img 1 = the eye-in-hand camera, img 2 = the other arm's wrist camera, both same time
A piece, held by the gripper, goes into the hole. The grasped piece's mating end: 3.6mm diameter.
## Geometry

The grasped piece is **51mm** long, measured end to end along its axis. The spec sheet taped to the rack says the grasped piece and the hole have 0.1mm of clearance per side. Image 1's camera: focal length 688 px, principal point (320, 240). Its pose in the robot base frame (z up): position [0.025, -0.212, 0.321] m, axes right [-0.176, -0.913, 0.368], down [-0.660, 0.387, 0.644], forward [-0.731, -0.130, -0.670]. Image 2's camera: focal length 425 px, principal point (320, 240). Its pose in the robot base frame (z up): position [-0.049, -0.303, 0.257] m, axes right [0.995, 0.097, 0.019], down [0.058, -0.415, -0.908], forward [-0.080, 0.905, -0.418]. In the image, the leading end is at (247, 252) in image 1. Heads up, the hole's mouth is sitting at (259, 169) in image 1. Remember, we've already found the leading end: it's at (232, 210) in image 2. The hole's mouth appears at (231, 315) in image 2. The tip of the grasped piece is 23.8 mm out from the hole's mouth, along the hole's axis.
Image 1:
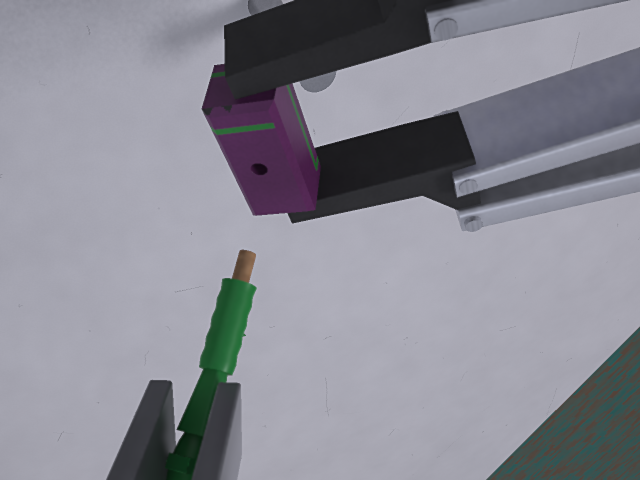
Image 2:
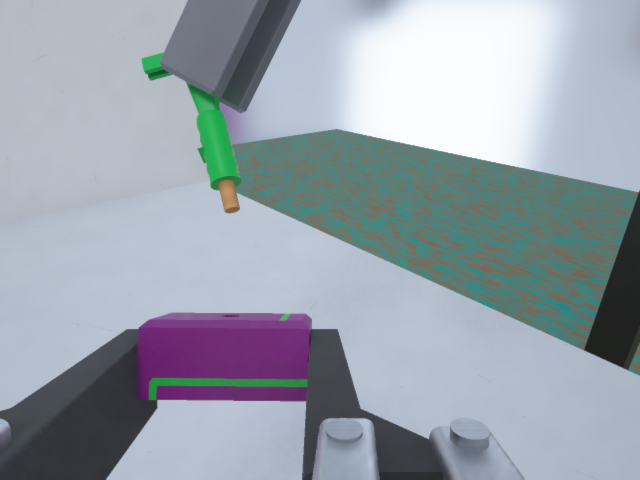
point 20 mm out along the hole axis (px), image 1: (245, 239)
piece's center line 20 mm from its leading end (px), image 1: (221, 348)
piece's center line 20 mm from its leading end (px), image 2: (214, 134)
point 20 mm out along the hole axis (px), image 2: (232, 227)
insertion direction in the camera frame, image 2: [0.00, 1.00, -0.06]
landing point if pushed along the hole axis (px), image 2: (230, 316)
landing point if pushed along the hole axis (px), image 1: (264, 168)

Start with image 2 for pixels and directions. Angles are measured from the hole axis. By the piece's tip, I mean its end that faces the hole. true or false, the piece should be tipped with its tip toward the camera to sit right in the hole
false

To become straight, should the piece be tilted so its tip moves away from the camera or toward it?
It should be tilted so its tip moves away from the camera.

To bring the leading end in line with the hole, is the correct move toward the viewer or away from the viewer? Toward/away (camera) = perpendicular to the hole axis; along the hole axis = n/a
away

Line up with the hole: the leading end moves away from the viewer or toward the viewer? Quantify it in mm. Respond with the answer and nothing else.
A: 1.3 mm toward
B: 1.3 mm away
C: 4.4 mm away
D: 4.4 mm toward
B

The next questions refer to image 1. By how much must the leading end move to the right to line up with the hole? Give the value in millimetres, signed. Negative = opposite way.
-1.1

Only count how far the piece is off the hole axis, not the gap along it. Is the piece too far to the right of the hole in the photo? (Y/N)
Y
